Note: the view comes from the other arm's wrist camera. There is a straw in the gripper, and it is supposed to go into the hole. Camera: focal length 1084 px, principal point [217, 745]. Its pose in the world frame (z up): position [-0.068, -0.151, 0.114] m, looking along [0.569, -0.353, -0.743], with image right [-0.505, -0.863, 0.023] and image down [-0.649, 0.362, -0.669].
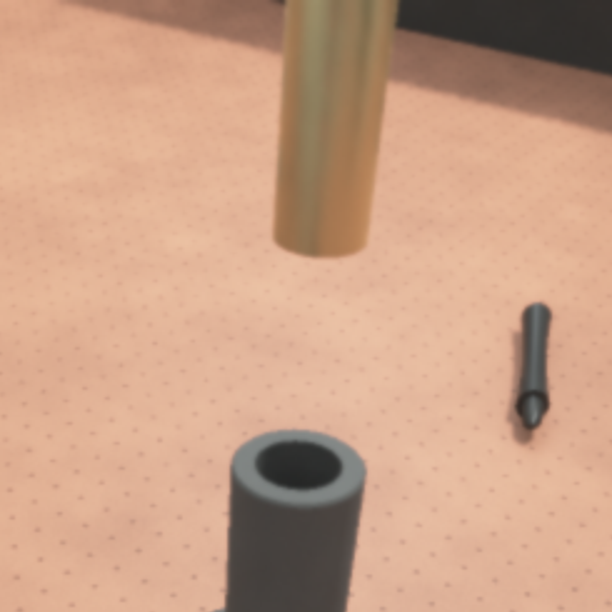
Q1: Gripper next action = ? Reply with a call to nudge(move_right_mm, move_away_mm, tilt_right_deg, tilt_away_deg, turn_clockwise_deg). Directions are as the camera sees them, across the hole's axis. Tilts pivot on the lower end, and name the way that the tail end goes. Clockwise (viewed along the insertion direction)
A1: nudge(-0.1, -0.1, 0, 0, 0)
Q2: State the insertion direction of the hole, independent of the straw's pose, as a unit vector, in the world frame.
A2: [0.00, 0.00, -1.00]
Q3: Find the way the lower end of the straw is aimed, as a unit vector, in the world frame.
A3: [0.00, 0.00, -1.00]
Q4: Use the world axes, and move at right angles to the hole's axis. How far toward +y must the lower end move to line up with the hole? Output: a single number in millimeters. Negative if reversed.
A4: +0.1
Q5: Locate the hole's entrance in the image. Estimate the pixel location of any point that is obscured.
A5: [298, 464]
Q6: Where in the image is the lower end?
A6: [320, 237]
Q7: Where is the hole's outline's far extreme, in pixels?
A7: [300, 440]
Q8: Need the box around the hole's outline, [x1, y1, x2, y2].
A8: [254, 440, 342, 490]
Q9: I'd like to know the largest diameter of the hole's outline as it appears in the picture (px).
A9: 88
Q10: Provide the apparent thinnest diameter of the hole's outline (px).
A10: 50
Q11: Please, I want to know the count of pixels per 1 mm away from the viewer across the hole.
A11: 4.3
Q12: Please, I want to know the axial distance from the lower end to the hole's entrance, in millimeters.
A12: 29.2
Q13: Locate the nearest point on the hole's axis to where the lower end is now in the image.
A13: [319, 237]
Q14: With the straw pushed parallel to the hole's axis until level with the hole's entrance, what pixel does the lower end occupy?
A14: [299, 464]
